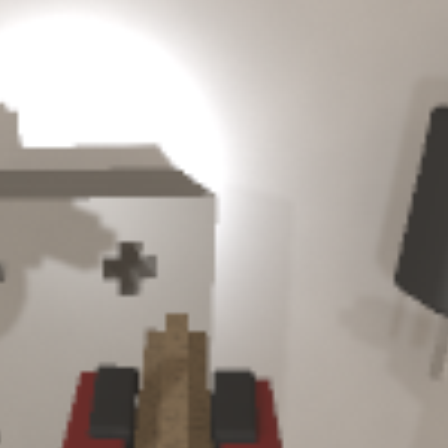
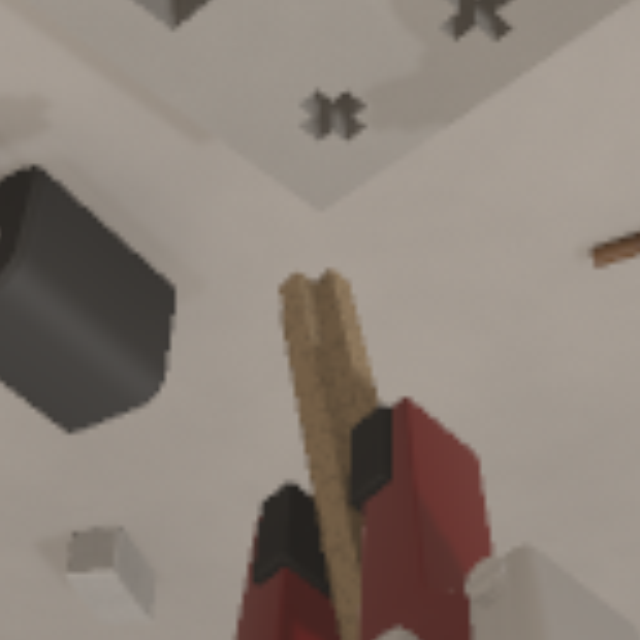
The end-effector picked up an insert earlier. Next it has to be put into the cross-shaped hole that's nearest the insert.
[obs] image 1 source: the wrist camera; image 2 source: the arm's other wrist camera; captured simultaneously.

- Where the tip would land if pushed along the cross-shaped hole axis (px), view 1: [127, 279]
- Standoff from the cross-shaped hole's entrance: 41 mm
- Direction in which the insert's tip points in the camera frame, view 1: [0.01, -0.12, 0.99]
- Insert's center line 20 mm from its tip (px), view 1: [175, 380]
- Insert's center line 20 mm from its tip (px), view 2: [333, 386]
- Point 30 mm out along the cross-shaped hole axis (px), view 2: [325, 248]
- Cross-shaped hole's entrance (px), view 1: [130, 268]

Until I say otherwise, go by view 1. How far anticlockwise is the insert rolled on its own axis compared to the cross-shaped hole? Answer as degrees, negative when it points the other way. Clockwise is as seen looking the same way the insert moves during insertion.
0
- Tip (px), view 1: [176, 341]

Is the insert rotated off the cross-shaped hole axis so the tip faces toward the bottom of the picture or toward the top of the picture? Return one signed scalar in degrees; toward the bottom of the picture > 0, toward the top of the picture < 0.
0

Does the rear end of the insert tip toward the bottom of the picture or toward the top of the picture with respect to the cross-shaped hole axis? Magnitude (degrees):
0°
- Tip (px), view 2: [314, 295]
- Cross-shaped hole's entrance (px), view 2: [332, 116]
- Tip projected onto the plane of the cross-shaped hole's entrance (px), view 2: [325, 106]

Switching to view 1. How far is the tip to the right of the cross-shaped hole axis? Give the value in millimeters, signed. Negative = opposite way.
-1

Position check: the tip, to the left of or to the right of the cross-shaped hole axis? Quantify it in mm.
1 mm left

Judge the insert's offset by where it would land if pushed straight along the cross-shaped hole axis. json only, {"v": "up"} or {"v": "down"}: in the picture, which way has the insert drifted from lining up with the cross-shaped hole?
{"v": "down"}

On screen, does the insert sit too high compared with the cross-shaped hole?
No

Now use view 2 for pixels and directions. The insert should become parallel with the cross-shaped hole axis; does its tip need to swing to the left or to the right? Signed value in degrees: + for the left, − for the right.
-9

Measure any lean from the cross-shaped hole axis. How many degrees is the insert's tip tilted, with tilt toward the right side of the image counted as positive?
-9°
